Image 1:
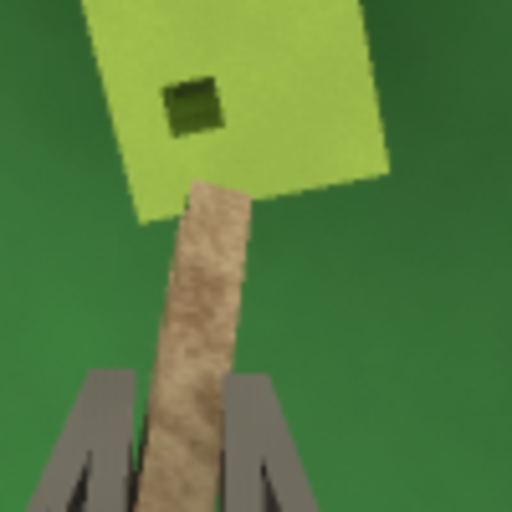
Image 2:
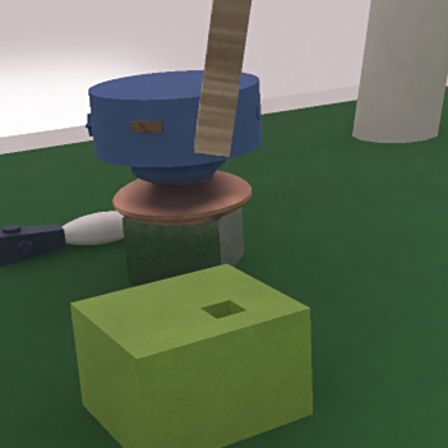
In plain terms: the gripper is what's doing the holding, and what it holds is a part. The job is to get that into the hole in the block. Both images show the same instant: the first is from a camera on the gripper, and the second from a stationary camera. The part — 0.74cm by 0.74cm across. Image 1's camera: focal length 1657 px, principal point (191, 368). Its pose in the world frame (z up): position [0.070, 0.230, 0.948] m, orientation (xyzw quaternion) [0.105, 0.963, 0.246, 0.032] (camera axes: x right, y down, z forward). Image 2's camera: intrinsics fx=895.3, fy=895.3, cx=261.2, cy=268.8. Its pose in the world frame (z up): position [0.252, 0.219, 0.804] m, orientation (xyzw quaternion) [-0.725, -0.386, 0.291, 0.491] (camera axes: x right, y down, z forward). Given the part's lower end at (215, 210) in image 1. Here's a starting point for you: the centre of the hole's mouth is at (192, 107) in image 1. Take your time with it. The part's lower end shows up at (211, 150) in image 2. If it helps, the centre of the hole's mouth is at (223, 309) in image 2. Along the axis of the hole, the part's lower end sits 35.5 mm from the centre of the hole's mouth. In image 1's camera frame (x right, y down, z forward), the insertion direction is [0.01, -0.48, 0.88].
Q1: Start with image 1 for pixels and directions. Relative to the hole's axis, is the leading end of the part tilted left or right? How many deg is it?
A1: right, 5°

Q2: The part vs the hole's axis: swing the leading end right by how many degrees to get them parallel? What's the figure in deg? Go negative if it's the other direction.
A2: -5

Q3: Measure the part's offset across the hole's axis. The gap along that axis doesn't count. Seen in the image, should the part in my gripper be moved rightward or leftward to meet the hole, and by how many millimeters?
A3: Leftward, 3.1 mm

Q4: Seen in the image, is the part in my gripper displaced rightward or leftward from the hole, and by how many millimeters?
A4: Rightward, 3.1 mm

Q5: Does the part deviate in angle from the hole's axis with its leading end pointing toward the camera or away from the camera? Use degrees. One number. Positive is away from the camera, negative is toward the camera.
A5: -10

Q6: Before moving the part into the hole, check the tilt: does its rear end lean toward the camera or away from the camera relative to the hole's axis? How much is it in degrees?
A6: away, 10°

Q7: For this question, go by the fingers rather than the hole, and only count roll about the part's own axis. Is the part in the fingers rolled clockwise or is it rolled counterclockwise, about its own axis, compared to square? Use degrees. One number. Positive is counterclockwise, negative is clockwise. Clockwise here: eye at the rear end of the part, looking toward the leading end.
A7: -13

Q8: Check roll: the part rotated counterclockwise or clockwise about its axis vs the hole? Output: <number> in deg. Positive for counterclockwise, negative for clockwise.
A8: -28

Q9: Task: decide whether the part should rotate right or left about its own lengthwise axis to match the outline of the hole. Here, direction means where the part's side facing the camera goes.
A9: left

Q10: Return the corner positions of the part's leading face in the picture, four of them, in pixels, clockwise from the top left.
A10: (193, 177), (252, 193), (236, 242), (178, 226)

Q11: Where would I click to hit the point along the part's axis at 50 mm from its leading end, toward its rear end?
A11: (172, 490)

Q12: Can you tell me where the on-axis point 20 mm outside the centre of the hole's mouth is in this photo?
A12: (191, 159)

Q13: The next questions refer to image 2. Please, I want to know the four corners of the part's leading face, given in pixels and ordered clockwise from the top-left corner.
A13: (194, 144), (227, 148), (229, 157), (194, 153)

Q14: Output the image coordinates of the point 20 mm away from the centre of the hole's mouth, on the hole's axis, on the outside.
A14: (218, 224)

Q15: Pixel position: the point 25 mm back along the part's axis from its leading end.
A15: (227, 31)

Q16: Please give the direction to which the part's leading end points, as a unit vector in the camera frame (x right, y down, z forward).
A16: [-0.15, 0.92, 0.36]

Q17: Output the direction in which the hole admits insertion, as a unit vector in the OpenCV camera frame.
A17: [0.04, 0.94, 0.35]

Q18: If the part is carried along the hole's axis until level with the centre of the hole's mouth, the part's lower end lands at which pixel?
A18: (221, 304)

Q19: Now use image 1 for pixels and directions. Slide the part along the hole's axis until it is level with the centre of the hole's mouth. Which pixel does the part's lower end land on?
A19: (214, 110)

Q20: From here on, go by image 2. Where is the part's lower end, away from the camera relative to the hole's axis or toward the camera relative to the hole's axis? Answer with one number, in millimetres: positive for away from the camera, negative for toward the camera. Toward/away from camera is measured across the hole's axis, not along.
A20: 3.1

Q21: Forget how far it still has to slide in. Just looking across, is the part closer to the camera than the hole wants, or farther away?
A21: farther away
